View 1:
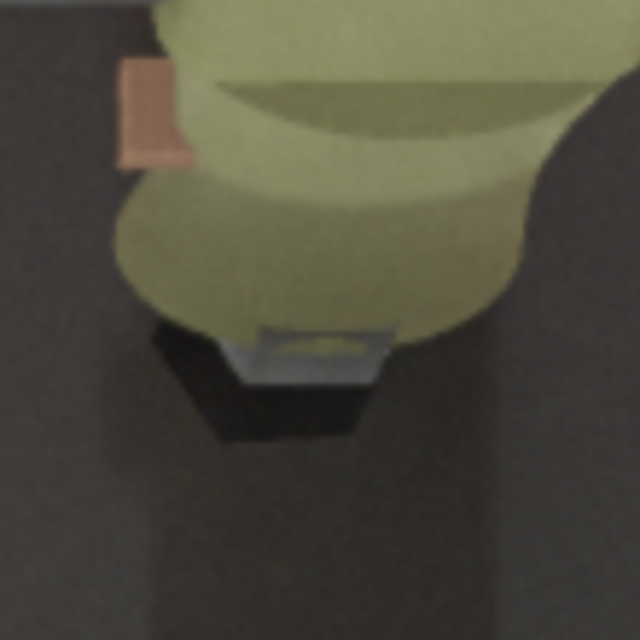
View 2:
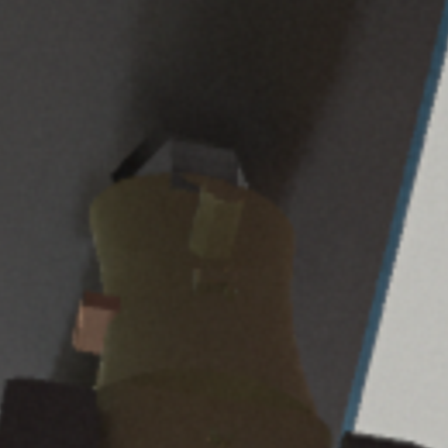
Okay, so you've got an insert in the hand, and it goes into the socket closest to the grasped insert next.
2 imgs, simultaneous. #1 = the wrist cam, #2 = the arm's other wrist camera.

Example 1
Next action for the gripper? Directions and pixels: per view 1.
Tilt the insert's back end 6° left, pivoting on its tip. Twist it 2° counterclockwise, as seen from its back end. Move the insert 1 mm left and 2 mm down in the image. Then guide it straight in.
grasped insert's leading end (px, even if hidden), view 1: [303, 279]
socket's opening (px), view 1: [278, 330]
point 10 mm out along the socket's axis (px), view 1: [275, 278]
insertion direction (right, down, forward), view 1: [0.10, 0.27, 0.96]
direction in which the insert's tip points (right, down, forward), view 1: [-0.01, 0.29, 0.96]
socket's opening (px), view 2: [175, 187]
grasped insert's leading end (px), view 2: [189, 192]
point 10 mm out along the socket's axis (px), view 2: [166, 241]
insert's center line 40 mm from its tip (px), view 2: [209, 444]
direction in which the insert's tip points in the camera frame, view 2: [-0.04, -0.46, 0.89]
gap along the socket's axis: 3 mm
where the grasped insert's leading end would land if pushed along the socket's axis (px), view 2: [192, 175]
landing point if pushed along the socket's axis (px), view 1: [303, 297]
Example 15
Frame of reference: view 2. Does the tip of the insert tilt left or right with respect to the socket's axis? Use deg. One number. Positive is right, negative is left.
-6
